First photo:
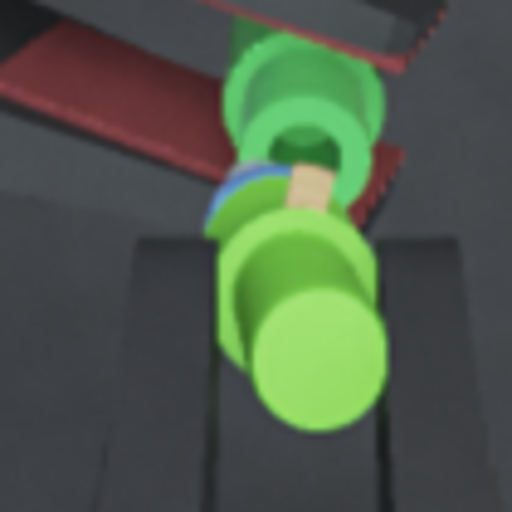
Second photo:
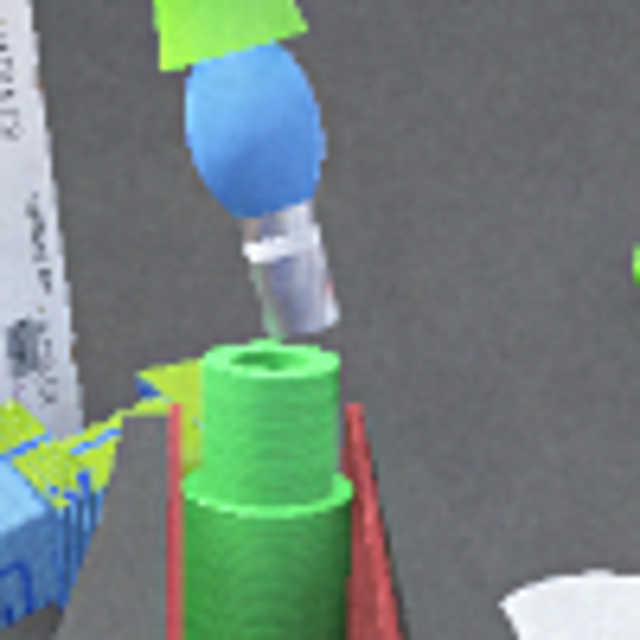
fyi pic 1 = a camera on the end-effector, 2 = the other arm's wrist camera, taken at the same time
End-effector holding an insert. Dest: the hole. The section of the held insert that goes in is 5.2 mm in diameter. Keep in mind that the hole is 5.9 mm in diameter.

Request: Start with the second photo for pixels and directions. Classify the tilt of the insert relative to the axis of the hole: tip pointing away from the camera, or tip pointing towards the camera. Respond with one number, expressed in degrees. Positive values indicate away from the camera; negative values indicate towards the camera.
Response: -0.8
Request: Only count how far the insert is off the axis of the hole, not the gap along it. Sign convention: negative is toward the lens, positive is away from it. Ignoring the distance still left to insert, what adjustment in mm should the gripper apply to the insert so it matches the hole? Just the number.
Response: 3
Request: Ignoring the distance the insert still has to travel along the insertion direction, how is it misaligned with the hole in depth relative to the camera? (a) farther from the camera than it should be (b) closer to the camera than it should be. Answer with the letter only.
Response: b
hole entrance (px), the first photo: (304, 159)
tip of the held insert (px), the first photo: (255, 193)
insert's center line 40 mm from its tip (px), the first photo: (313, 340)
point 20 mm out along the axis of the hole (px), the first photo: (305, 291)
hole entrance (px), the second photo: (271, 359)
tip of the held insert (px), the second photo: (304, 327)
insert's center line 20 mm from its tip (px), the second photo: (233, 49)
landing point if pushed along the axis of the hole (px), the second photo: (302, 371)
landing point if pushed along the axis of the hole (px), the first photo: (256, 173)
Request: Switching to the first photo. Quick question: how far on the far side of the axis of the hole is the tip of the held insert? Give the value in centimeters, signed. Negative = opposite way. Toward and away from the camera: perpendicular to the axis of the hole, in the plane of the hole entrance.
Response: 0.1
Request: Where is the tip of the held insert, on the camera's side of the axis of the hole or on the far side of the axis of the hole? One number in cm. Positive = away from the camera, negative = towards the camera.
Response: 0.1
